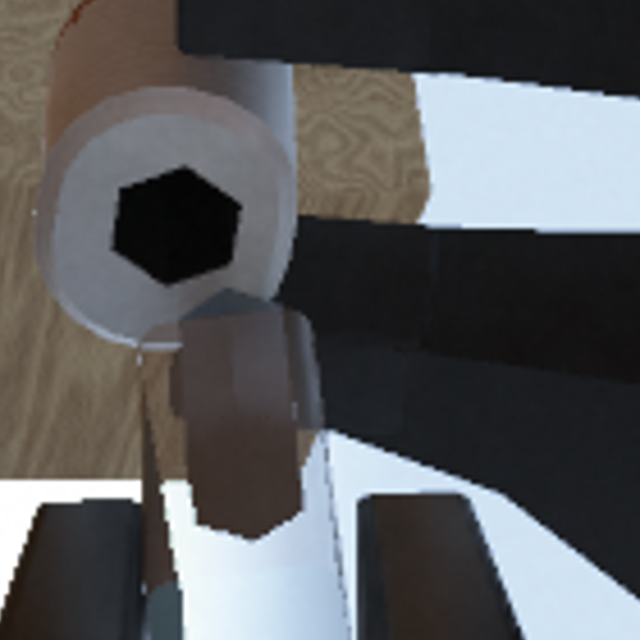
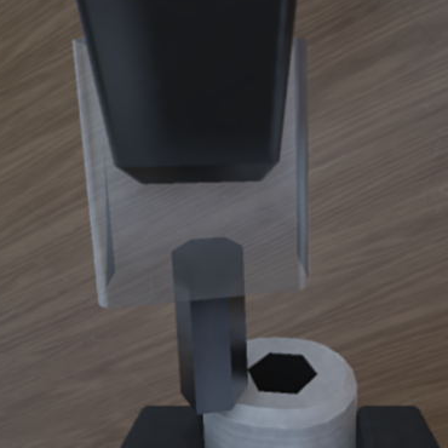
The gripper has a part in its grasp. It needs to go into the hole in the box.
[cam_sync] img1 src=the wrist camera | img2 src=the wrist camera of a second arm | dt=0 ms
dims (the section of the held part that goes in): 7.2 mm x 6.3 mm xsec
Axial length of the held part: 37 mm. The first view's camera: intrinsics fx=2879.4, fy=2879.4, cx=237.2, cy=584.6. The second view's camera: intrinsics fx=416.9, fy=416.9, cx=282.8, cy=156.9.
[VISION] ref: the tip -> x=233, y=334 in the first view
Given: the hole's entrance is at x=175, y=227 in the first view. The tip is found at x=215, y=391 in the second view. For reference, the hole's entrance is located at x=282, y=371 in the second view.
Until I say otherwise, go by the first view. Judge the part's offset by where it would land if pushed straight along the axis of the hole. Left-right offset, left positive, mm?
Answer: -3.5 mm
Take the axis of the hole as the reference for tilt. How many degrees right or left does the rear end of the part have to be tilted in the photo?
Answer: 2.1° left.
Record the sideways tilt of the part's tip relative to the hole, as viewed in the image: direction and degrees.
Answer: Left, 2.1°
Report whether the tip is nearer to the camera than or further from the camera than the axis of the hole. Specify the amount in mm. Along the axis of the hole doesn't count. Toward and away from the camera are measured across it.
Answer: further, 7.3 mm
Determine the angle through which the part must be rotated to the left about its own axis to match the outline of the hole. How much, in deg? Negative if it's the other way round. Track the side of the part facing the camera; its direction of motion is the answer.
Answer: -16.5
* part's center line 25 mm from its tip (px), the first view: x=253, y=585
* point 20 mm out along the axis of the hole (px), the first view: x=172, y=416
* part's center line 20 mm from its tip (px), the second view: x=205, y=214
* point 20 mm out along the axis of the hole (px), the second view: x=279, y=205
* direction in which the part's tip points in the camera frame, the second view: [0.02, 0.99, 0.16]
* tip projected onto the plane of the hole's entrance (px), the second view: x=215, y=394
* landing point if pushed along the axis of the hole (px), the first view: x=233, y=331
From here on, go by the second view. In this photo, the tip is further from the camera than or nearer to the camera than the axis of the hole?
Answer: nearer
